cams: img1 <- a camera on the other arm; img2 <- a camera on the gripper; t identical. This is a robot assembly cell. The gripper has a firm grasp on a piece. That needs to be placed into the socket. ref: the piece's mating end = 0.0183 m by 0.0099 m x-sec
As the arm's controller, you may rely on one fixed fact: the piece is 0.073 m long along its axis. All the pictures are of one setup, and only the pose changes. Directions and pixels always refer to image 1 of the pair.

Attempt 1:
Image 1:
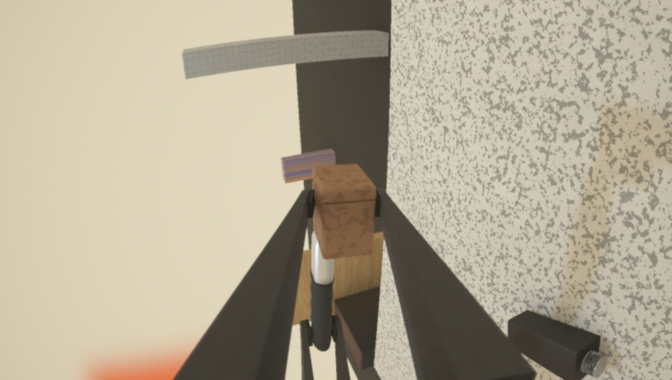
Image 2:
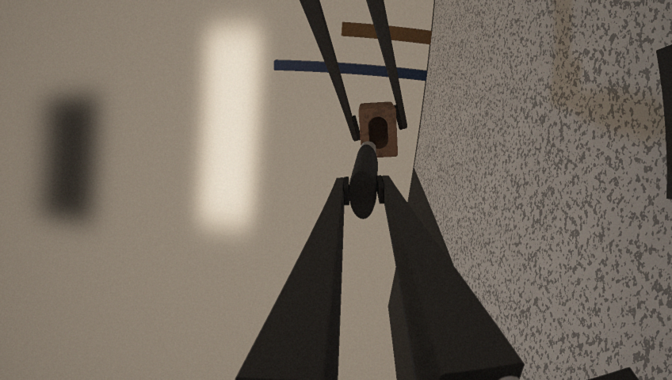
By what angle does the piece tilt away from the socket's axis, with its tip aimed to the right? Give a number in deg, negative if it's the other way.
+2
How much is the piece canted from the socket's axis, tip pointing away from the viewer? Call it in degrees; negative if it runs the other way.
+1
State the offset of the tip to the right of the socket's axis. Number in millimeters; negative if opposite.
-8.9
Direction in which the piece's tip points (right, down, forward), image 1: [0.03, -0.93, -0.36]

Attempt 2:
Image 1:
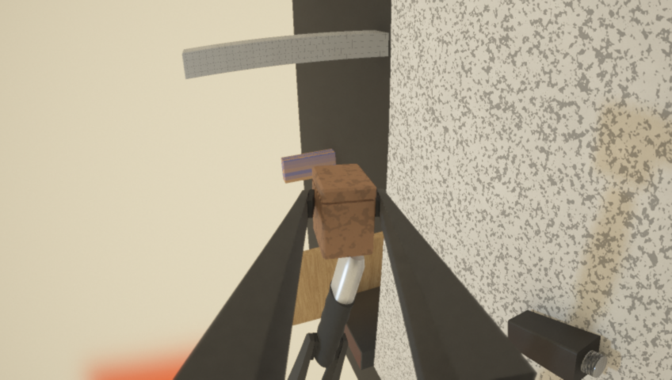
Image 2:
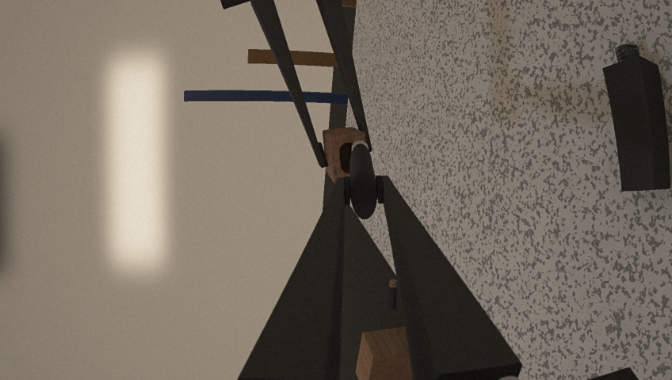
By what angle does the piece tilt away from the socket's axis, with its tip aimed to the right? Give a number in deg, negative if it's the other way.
+13
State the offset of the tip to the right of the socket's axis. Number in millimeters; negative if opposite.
+6.3
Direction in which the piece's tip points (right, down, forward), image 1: [0.23, -0.90, -0.38]

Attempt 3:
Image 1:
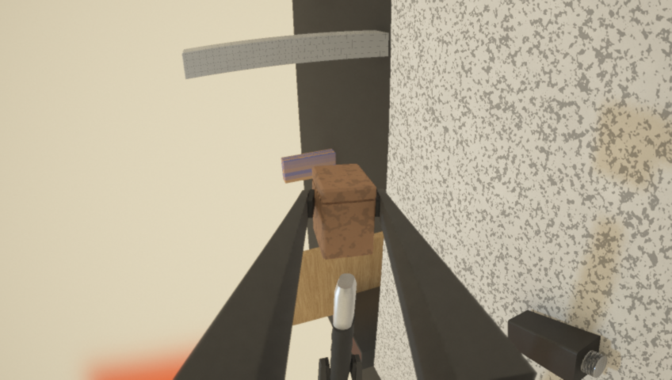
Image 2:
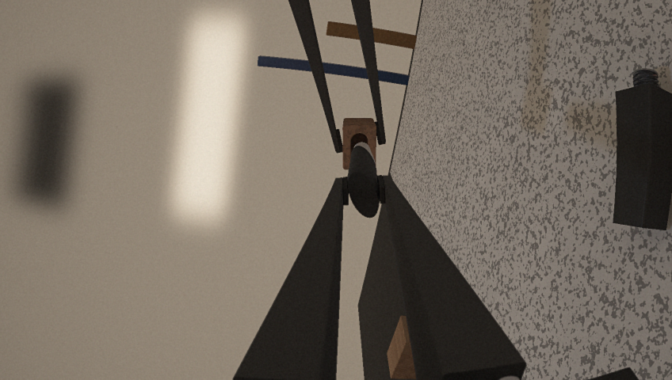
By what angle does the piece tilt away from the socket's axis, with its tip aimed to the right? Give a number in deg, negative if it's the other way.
+2
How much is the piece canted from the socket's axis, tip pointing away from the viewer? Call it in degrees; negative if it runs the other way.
+2
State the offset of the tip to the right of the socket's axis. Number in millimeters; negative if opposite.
+2.6
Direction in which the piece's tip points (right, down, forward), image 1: [0.04, -0.93, -0.36]

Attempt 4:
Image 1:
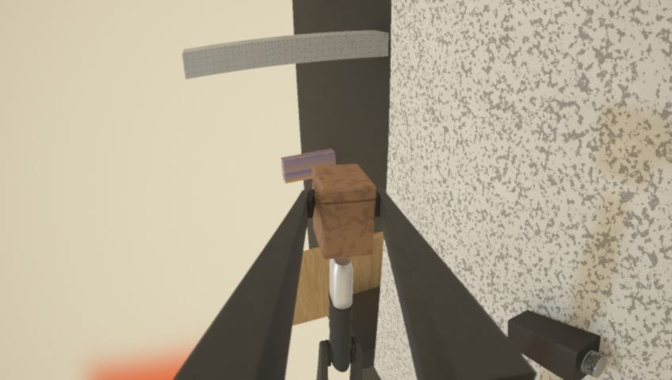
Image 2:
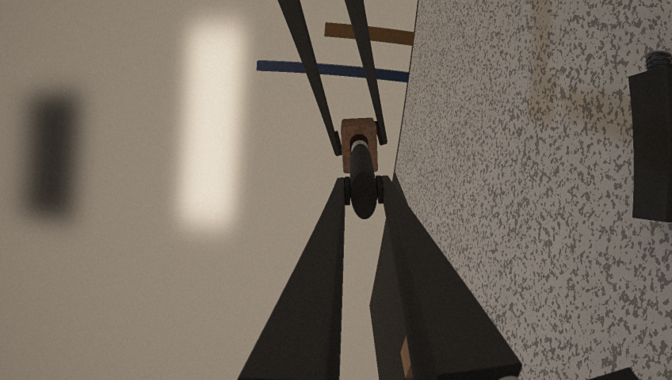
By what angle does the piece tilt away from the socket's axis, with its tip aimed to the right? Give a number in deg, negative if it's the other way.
0
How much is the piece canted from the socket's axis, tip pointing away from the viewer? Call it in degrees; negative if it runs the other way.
0
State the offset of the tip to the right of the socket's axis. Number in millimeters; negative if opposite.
0.0
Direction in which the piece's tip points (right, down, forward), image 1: [0.00, -0.92, -0.38]

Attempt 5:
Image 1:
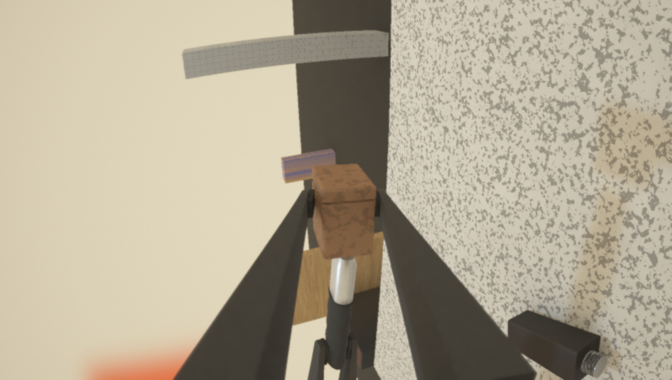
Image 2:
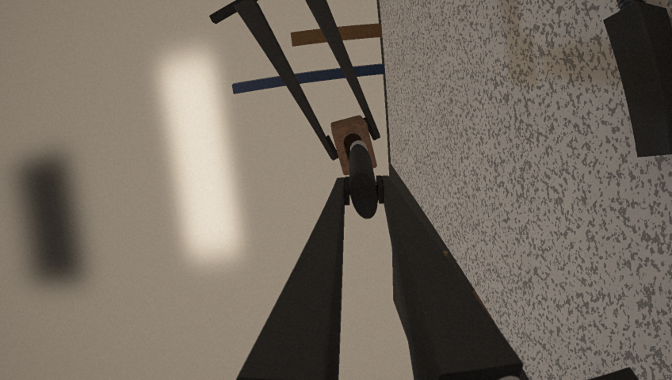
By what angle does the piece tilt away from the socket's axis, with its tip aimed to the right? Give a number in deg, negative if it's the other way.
+4
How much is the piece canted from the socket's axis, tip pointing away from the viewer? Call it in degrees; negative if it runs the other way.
+1
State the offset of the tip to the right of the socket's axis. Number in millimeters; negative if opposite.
+1.8
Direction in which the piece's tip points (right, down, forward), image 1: [0.07, -0.93, -0.36]
